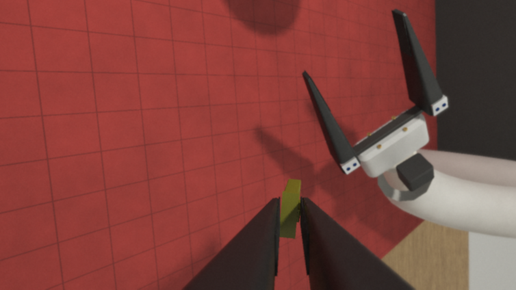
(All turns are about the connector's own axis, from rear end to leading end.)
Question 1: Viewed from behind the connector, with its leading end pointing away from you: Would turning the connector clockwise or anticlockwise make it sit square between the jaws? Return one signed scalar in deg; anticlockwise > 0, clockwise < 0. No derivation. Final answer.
5
